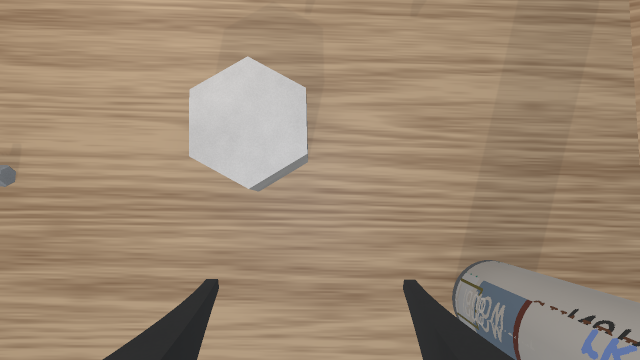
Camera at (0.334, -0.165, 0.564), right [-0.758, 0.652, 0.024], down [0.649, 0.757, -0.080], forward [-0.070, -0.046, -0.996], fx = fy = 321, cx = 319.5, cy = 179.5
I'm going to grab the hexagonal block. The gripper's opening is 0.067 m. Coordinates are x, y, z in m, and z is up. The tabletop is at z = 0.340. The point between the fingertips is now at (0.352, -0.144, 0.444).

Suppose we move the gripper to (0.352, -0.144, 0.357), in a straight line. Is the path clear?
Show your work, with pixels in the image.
Path of the gripper's tip: (311, 283) to (311, 250)
Height above the table: 0.104 m to 0.017 m
Nothing is in the way.
Answer: Yes

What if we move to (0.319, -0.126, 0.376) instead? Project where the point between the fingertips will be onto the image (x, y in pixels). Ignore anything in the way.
(376, 240)

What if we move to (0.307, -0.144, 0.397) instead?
(377, 203)

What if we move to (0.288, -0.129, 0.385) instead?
(417, 200)

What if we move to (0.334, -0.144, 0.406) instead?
(341, 238)

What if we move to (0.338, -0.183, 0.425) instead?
(276, 179)

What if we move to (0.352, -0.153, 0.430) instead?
(296, 257)

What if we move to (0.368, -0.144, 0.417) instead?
(283, 291)
